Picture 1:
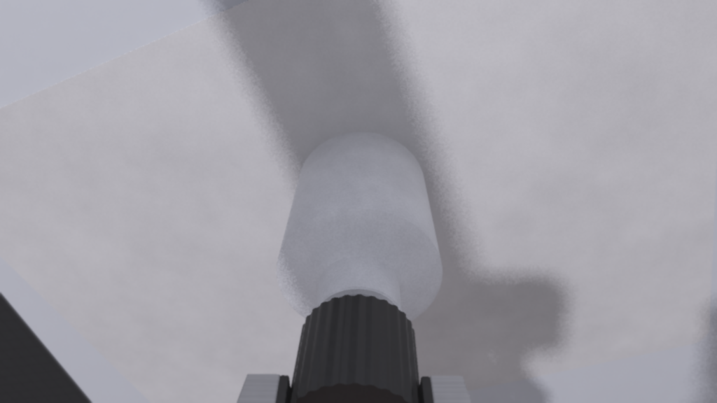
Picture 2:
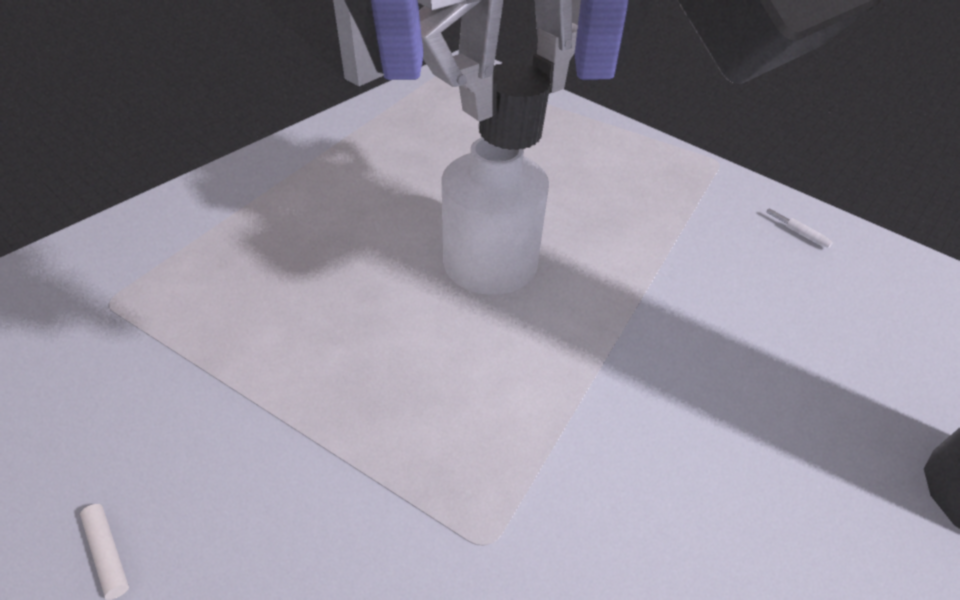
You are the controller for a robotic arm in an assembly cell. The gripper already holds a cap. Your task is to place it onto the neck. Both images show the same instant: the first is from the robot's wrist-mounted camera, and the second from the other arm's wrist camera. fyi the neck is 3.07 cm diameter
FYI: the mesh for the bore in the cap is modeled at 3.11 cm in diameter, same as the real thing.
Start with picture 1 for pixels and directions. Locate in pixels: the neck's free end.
[358, 320]

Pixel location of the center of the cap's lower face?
[358, 337]

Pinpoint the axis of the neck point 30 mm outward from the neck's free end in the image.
[356, 397]

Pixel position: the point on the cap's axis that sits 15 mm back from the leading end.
[356, 378]

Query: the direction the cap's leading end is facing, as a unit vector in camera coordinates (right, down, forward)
[0.03, -0.50, 0.86]

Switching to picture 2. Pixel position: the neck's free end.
[497, 148]

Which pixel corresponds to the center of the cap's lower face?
[510, 131]

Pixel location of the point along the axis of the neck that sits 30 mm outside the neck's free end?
[500, 100]

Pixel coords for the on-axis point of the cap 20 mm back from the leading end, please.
[514, 97]

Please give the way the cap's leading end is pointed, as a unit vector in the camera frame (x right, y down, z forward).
[-0.07, 0.66, 0.75]

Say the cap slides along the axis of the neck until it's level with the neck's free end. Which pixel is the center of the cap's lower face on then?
[508, 157]

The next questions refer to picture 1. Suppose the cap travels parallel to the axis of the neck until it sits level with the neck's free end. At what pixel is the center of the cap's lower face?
[358, 298]

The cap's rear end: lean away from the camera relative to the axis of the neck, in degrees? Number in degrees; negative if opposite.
-3

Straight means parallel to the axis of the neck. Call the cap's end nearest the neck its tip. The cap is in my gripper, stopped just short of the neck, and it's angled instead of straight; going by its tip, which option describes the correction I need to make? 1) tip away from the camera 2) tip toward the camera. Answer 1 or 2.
2

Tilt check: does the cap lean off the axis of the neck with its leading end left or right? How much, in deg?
1° right

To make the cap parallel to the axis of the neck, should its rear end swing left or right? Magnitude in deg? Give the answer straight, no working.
1° right

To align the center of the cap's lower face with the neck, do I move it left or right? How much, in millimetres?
0.1 mm left

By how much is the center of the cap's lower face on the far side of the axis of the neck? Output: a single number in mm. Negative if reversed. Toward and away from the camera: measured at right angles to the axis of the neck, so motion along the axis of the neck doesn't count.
-10.4

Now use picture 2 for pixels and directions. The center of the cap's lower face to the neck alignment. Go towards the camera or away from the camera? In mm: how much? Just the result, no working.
8.1 mm away

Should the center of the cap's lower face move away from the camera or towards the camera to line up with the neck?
away
